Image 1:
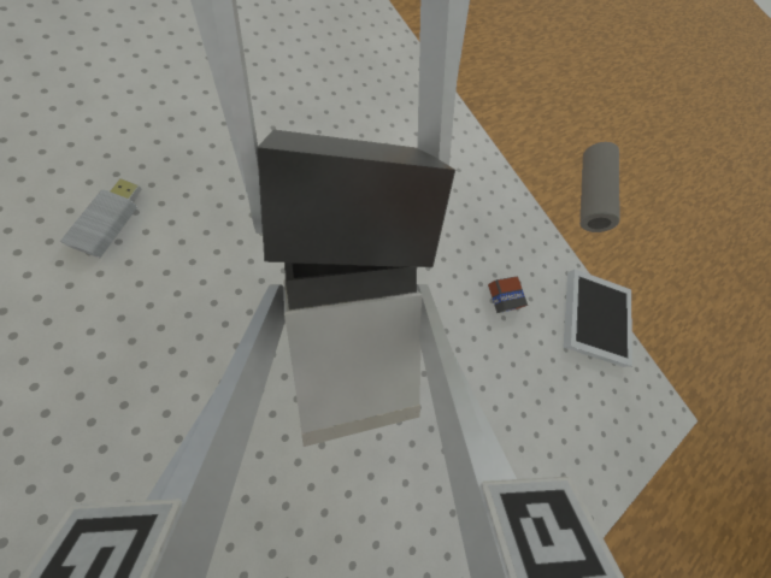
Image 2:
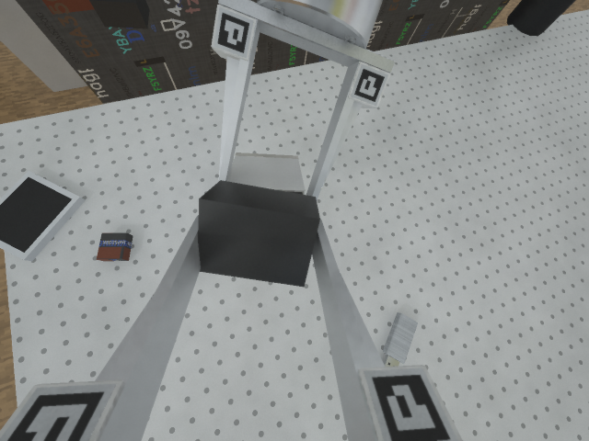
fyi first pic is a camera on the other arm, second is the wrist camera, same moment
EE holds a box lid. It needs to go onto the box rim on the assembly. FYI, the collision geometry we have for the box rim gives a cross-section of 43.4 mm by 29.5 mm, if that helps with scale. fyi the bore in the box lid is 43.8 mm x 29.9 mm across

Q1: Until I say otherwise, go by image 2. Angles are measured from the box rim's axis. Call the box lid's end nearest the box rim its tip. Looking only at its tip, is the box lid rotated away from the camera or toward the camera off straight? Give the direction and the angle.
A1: Away from the camera, 11°
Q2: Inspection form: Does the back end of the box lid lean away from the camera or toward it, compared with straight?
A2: The back end leans 11° toward the camera.
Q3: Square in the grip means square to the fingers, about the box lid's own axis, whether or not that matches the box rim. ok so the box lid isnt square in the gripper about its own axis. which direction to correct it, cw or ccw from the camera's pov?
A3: ccw
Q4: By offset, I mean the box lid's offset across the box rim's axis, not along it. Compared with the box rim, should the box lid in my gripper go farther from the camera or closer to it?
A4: It should go farther from the camera.
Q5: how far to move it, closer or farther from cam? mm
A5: farther, 7.6 mm
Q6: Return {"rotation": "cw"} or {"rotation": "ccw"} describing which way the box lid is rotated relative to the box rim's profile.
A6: {"rotation": "cw"}
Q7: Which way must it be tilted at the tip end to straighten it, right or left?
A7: left
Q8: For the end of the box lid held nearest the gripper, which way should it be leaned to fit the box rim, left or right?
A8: right
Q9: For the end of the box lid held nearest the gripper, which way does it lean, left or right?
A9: left
